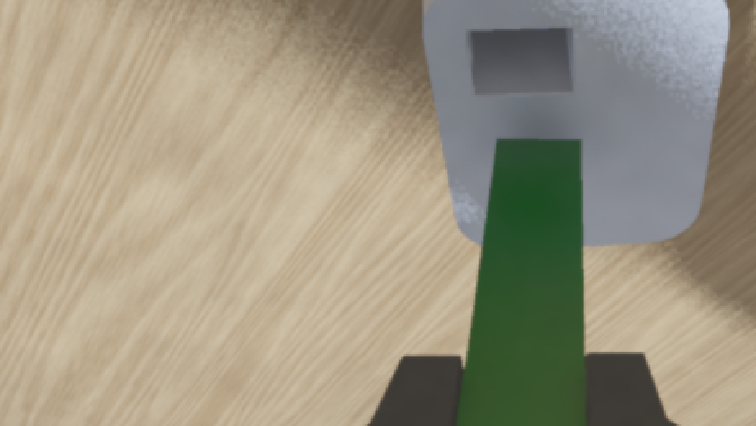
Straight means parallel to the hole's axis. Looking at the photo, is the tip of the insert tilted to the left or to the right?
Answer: To the right.
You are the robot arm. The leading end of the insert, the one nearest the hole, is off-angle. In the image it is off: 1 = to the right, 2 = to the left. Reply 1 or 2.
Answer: 1
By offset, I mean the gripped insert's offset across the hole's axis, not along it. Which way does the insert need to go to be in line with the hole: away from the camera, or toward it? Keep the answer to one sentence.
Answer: It needs to go toward the camera.
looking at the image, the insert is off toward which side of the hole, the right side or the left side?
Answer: the right side
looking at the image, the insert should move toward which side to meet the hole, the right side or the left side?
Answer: the left side
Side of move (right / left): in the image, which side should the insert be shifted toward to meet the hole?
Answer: Left
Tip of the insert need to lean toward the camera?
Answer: Yes
